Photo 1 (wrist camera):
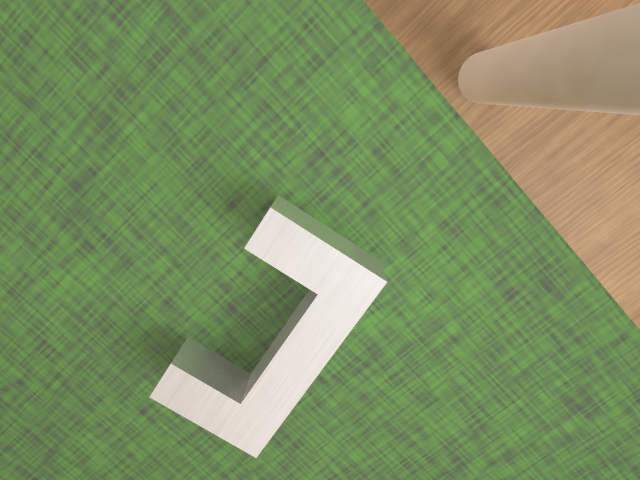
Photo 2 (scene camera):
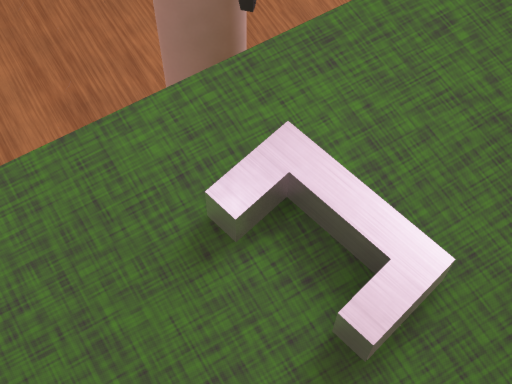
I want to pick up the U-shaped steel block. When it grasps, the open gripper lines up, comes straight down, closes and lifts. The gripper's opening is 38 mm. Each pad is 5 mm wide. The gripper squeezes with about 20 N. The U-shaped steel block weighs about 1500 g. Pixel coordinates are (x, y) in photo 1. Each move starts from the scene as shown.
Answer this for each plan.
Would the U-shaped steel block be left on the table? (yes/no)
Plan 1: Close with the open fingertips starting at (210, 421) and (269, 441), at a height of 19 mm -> yes
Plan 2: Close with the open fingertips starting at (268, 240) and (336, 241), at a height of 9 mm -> yes
